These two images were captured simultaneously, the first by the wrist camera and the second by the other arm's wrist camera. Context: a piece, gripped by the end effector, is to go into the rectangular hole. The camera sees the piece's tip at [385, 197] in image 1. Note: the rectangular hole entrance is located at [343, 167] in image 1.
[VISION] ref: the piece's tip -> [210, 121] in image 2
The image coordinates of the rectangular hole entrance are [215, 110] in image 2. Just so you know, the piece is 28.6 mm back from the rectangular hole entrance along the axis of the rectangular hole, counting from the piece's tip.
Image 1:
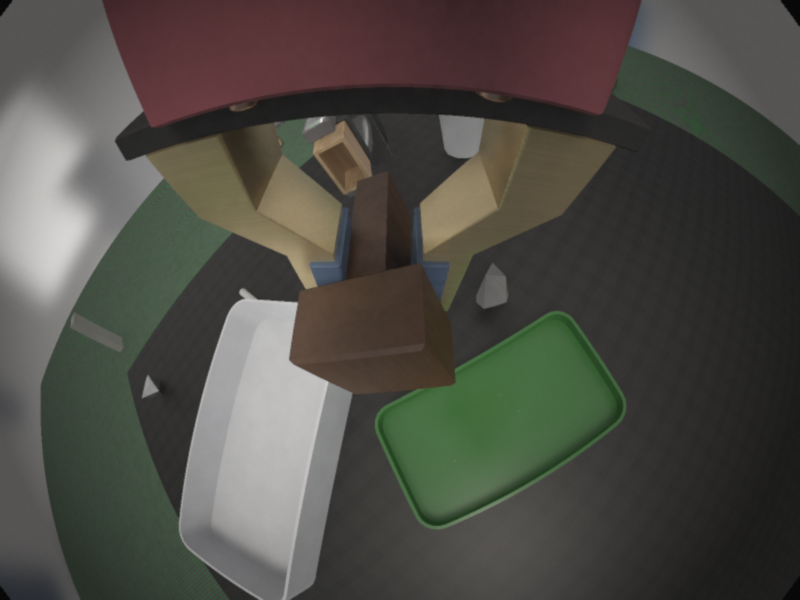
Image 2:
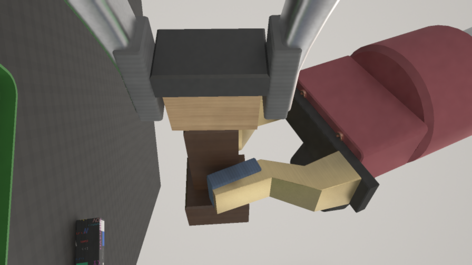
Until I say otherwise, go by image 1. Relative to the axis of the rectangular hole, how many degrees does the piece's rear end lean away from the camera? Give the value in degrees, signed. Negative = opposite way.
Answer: 2
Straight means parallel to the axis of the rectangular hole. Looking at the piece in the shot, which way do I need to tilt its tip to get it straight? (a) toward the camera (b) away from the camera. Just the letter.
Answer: b
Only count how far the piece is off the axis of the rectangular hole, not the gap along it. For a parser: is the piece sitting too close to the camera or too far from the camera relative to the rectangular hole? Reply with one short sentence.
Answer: It is too close to the camera.
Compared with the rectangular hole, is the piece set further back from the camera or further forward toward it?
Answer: Further forward
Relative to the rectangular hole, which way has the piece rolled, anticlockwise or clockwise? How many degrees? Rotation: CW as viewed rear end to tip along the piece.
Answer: Clockwise, 2°
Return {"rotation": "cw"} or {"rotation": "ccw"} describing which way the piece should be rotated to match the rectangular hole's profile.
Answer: {"rotation": "ccw"}
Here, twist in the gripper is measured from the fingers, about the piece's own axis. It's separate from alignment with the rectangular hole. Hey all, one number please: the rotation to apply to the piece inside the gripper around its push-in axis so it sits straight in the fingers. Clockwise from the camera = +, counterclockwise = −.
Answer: 21°
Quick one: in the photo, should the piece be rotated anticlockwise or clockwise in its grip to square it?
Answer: It should be rotated clockwise in its grip.
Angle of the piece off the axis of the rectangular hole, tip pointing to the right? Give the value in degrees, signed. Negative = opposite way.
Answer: 7
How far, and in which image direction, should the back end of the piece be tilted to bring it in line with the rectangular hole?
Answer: 7° to the right
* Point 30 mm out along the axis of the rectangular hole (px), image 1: [344, 209]
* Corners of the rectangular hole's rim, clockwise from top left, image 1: [318, 154], [342, 141], [367, 180], [345, 191]
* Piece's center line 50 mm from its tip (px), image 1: [381, 318]
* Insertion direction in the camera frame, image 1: [-0.13, -0.84, 0.53]
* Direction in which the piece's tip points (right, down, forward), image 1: [0.00, -0.87, 0.50]
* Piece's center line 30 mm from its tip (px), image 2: [214, 161]
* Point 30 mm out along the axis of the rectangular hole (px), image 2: [218, 154]
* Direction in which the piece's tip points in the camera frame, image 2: [-0.01, -0.65, -0.76]
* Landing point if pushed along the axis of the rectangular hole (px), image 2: [205, 75]
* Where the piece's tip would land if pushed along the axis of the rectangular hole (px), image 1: [378, 158]
